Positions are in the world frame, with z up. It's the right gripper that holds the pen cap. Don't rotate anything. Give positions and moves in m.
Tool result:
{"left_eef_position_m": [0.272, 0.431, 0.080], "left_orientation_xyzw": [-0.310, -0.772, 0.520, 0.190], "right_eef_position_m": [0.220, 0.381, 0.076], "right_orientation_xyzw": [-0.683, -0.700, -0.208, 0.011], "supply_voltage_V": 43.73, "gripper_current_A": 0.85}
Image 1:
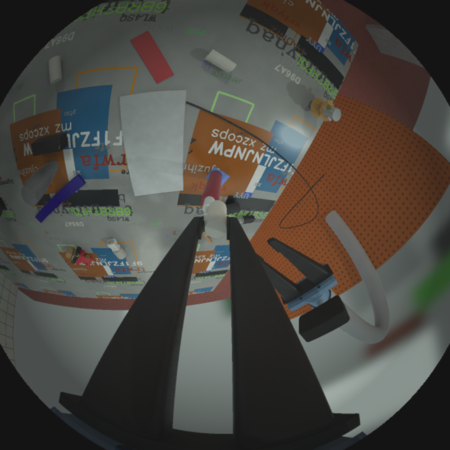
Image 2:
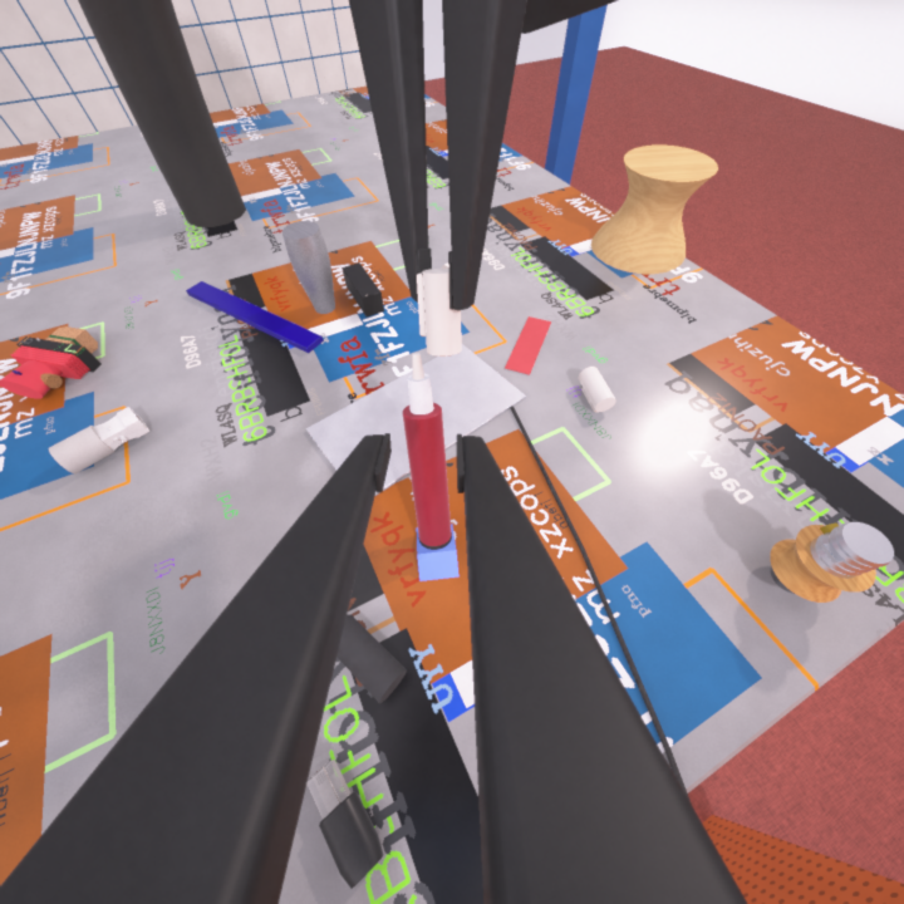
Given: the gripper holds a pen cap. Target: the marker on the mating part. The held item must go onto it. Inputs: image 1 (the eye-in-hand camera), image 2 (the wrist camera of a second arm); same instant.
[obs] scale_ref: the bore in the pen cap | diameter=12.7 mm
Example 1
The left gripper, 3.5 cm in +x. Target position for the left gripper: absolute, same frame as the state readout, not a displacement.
[0.307, 0.431, 0.080]
